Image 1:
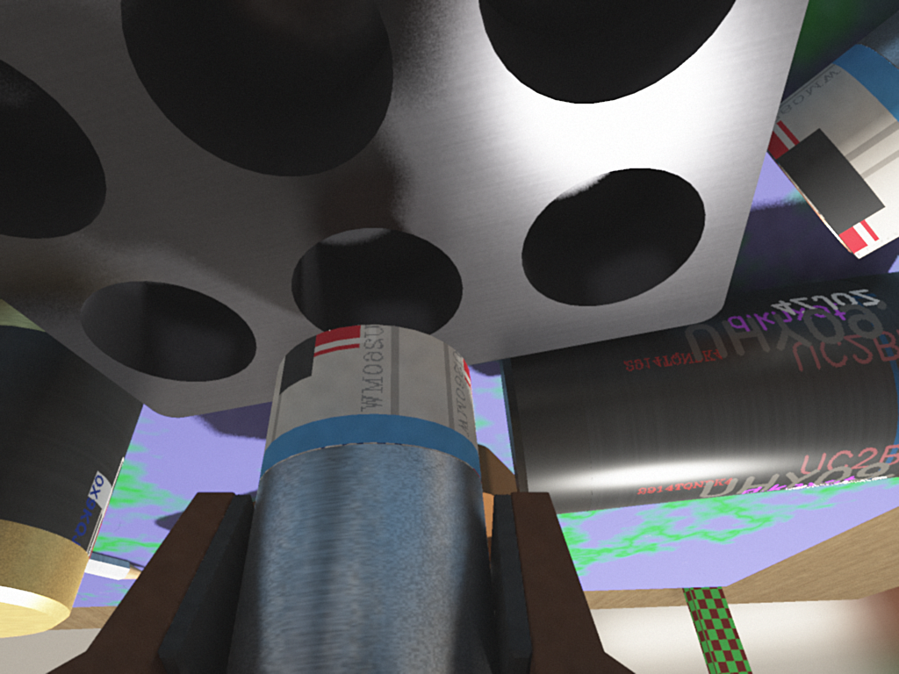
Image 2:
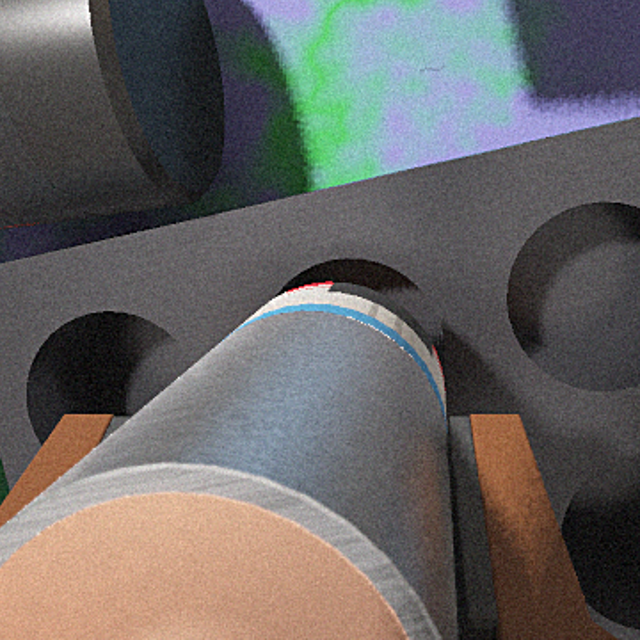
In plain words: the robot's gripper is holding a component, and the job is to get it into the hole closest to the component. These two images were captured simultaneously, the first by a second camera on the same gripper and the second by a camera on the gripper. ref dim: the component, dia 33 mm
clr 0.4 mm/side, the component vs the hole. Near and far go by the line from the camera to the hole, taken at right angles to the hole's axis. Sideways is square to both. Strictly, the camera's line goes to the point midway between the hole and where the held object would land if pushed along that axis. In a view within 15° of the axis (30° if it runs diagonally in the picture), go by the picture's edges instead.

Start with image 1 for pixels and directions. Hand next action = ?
It's lined up and straight, so slide it straight in.
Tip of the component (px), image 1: [376, 383]
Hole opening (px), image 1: [378, 294]
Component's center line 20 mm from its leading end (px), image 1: [372, 494]
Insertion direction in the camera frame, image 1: [-0.06, -0.78, 0.62]
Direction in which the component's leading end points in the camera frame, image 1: [-0.06, -0.78, 0.62]
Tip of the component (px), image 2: [334, 390]
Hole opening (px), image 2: [351, 350]
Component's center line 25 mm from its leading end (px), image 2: [301, 465]
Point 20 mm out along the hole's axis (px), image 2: [335, 388]
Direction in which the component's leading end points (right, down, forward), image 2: [0.06, -0.07, 1.00]
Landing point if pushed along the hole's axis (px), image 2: [351, 350]
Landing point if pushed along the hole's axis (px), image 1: [378, 294]
